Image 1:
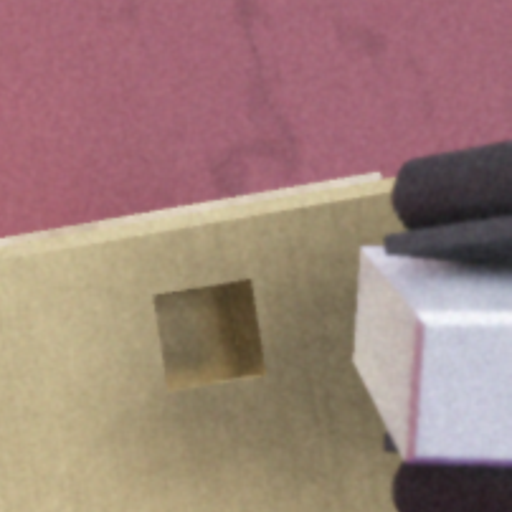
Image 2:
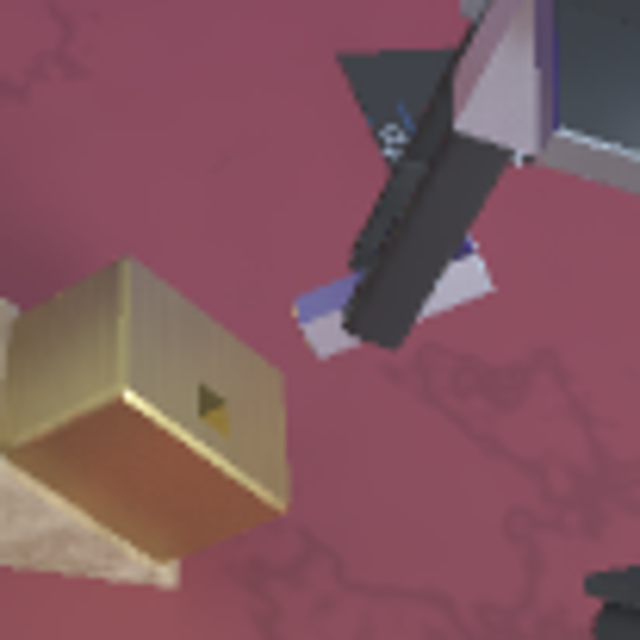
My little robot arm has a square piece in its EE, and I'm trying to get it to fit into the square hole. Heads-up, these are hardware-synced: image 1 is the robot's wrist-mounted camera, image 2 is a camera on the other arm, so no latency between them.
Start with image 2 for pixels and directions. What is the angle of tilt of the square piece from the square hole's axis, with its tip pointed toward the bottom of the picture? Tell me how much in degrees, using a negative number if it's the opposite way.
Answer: -4
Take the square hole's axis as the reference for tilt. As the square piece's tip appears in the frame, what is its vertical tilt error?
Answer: Tip tilted up
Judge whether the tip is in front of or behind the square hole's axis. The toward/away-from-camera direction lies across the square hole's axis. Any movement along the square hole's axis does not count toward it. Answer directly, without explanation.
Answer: In front
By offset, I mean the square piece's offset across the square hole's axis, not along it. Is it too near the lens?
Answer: Yes
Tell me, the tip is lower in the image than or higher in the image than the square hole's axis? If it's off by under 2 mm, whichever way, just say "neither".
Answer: Higher
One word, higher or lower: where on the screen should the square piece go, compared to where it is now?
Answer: lower
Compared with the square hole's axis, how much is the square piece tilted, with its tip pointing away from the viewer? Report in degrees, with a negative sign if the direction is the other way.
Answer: -17
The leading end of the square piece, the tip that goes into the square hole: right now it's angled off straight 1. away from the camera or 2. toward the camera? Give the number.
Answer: 2
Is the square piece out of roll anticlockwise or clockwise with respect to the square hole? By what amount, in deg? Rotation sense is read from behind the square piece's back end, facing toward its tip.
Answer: Clockwise, 10 degrees
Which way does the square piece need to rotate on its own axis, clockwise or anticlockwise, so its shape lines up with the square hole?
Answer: Anticlockwise
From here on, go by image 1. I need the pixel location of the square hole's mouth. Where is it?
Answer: (209, 335)
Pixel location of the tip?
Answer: (418, 304)
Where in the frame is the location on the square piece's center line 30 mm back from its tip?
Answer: (482, 377)
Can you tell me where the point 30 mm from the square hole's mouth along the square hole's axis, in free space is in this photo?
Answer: (311, 321)
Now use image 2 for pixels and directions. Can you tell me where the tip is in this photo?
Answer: (304, 329)
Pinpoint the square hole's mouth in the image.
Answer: (213, 410)
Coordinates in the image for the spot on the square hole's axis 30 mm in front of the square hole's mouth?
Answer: (337, 349)
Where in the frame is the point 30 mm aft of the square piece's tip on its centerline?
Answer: (457, 267)
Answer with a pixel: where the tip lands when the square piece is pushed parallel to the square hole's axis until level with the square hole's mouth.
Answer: (186, 389)
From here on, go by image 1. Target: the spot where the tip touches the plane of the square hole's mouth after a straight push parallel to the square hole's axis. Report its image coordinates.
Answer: (300, 321)
